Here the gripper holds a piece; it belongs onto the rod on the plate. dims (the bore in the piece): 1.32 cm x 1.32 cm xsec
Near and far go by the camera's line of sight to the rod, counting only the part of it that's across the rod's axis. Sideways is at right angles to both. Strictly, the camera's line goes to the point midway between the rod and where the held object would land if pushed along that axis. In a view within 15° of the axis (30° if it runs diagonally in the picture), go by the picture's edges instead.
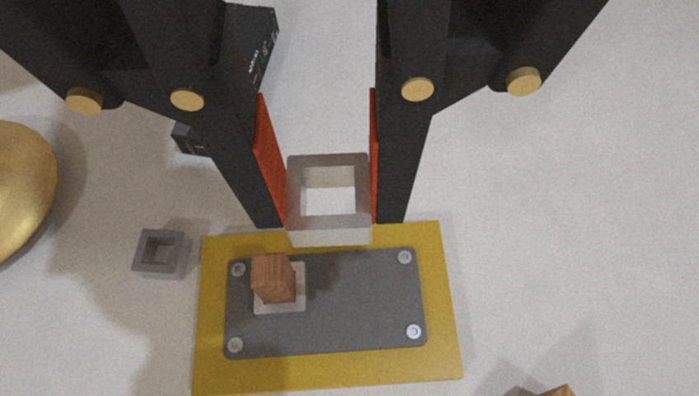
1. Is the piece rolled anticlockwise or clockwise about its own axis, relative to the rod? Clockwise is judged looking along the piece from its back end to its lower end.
clockwise
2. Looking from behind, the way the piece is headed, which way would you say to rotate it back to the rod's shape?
Counterclockwise.
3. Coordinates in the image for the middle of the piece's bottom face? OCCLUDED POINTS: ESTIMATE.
x=331, y=209
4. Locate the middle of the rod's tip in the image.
x=267, y=267
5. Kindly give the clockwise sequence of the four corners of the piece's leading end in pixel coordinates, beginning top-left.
x=293, y=177, x=368, y=174, x=371, y=244, x=291, y=247
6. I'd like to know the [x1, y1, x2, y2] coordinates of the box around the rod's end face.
[254, 254, 280, 281]
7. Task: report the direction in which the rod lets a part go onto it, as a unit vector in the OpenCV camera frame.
[0.03, 0.44, 0.90]
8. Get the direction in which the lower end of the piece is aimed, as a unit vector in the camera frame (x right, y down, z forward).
[0.03, 0.44, 0.90]
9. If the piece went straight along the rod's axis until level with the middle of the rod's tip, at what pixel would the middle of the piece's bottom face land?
x=340, y=263
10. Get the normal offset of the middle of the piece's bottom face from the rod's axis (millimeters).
26 mm
